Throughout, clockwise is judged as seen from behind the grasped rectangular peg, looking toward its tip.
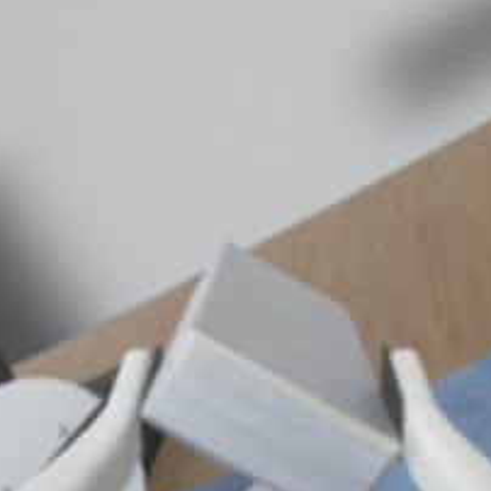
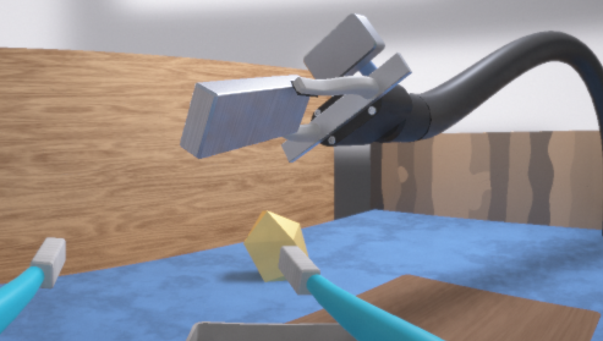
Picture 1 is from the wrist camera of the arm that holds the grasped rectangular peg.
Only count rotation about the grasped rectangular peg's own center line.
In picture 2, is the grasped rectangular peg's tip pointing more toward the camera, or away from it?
toward

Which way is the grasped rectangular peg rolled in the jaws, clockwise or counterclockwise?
clockwise
